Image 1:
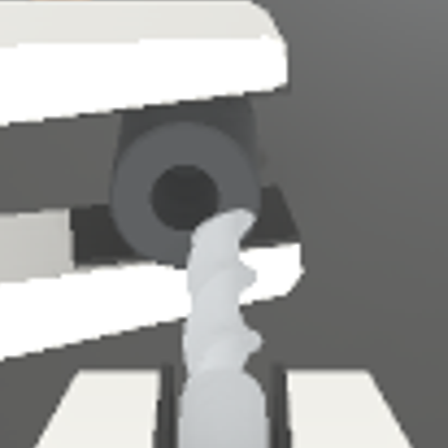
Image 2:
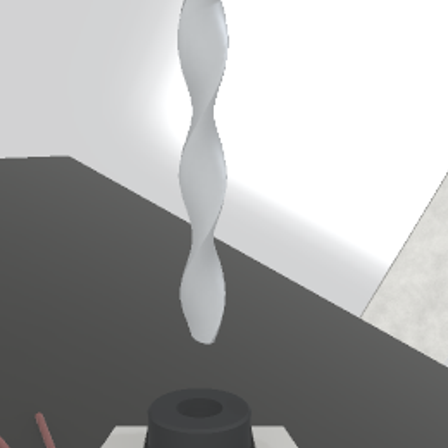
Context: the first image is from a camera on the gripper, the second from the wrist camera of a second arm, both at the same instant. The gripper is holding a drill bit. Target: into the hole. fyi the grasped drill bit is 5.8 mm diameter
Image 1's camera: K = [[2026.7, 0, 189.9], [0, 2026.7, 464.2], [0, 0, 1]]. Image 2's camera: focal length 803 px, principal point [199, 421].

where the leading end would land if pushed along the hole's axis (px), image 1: [222, 199]
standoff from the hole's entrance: 8.7 mm
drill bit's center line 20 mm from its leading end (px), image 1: [222, 308]
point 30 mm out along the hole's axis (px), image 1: [178, 312]
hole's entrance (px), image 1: [184, 198]
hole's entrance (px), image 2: [199, 407]
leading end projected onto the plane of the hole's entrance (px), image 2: [202, 397]
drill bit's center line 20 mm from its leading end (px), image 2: [202, 178]
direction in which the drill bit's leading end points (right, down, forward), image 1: [0.01, -0.41, 0.91]
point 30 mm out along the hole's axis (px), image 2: [199, 171]
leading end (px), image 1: [222, 229]
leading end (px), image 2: [202, 336]
